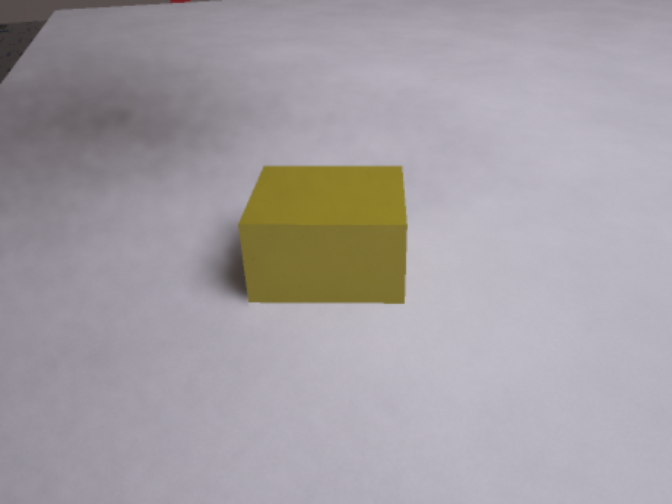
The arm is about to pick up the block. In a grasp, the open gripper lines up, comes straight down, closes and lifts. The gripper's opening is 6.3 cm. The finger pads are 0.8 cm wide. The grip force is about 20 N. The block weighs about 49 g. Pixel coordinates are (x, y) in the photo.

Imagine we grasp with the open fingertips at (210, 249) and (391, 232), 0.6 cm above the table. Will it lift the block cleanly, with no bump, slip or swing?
No.
